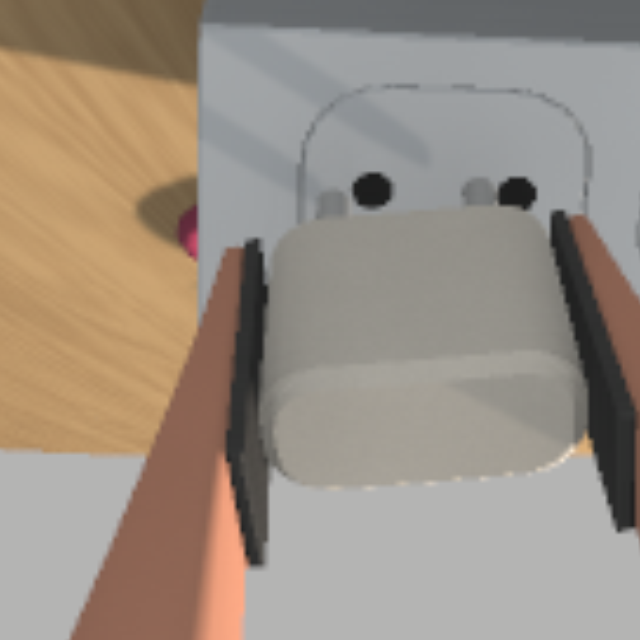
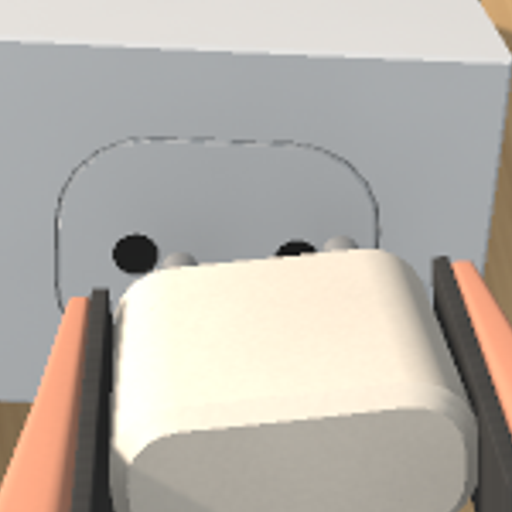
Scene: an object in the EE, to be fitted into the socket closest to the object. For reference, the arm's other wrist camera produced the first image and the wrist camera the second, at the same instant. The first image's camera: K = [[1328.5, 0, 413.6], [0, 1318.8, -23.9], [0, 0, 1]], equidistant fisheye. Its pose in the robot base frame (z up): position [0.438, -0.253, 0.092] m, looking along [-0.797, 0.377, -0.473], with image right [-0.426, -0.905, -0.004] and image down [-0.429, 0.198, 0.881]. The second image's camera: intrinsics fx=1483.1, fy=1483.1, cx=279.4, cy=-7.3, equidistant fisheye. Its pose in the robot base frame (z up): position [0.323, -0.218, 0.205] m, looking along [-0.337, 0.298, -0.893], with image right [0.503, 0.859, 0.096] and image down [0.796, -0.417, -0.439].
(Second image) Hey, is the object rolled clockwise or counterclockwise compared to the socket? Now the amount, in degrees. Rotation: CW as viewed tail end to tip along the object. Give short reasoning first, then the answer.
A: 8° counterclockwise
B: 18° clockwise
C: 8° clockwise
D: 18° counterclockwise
Across its tip, its midline runs from [162, 268] to [357, 248]
Matched to the socket, that would run from [161, 256] to [357, 261]
So it's rolled about 8° counterclockwise
Final answer: A

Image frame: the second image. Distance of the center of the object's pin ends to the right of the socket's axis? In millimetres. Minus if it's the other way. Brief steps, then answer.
Tip at [260, 259], socket at [216, 258]
Gap along the axis ≈ 0.5 mm
Pushed straight in, it lands at [259, 257]
Its miss has a component of 43.4 px right
Scale that way ≈ 8.47 px/mm
Offset = 43.4 / 8.47 = 5.1 mm
Final answer: +5.1

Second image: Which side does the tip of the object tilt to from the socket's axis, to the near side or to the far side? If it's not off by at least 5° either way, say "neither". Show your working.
If it were straight, the object would be seen about 28° from end-on
It's seen about 25° from end-on
Its tail end leans 28 - 25 = 3° to the near side, so its tip points to the far side
Final answer: neither

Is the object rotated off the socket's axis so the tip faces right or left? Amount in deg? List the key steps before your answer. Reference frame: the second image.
Tip at [260, 259]
30 mm back along its center line: [281, 385]
If it were straight, that would be at [275, 399]
The difference has a component of 6.5 px right
At about 10.04 px/mm, that's 6.5 / 10.04 = 0.6 mm
Its tail end leans asin(0.6 / 30) = 1° that way, so its tip points left
Final answer: 1° left
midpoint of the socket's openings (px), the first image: [444, 193]
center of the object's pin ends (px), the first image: [405, 195]
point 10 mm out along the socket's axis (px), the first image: [451, 229]
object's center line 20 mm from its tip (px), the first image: [412, 281]
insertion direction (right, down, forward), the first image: [-0.06, -0.31, 0.95]
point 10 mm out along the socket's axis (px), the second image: [218, 300]
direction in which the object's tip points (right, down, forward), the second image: [-0.08, -0.25, 0.96]
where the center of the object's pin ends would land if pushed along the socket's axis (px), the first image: [405, 194]

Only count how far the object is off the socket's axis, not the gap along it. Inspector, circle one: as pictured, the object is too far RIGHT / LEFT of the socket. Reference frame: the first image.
Left
